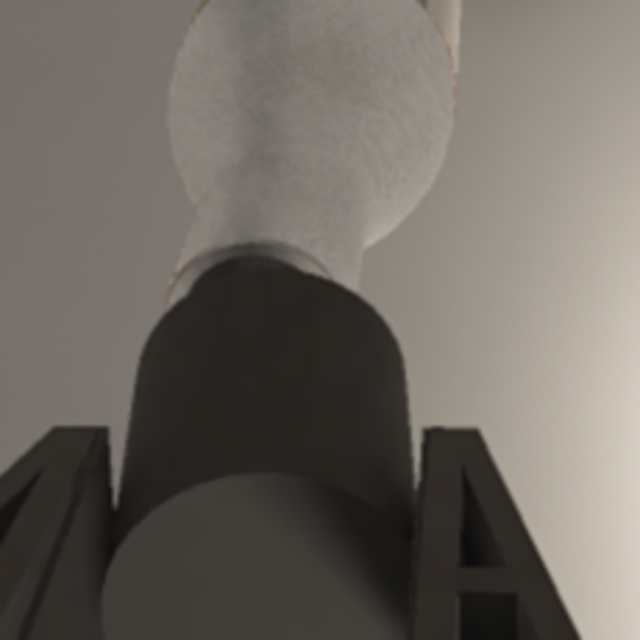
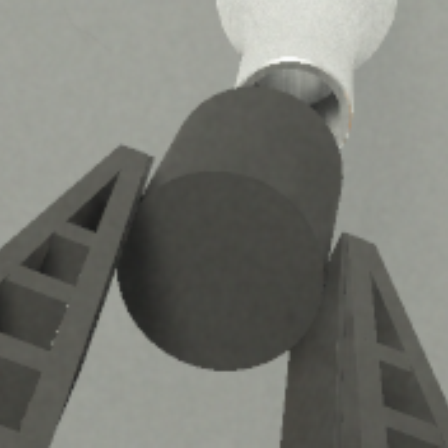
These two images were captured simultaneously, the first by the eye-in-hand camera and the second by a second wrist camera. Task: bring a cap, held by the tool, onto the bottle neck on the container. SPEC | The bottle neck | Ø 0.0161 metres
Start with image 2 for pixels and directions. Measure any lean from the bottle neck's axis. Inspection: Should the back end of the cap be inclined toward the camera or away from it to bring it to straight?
The back end should be inclined 5° away from the camera.

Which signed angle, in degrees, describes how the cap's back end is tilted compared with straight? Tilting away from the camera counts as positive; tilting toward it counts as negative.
-5°

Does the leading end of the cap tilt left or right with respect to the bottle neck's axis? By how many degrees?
Right, 4°

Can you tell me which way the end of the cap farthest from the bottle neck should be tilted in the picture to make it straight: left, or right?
Right

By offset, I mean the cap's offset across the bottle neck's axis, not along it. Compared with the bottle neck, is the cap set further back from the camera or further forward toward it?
Further back

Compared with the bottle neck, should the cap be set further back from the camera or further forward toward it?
Further forward
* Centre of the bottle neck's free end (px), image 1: (256, 325)
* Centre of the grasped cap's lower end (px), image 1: (271, 384)
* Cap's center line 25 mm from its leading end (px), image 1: (264, 605)
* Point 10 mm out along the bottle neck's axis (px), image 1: (240, 386)
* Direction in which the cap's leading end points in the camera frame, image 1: [-0.06, -0.32, 0.95]
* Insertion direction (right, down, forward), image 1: [0.04, -0.26, 0.96]
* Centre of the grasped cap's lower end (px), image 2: (256, 169)
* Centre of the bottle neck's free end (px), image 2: (291, 116)
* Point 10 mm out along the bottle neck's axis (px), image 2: (286, 152)
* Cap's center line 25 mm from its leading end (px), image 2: (220, 269)
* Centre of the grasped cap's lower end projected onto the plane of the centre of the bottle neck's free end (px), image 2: (264, 120)
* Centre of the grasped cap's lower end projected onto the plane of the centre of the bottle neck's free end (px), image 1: (289, 304)

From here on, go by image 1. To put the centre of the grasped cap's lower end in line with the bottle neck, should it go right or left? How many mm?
Left, 2.4 mm

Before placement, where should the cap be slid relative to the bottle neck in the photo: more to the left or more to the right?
It should be slid more to the left.
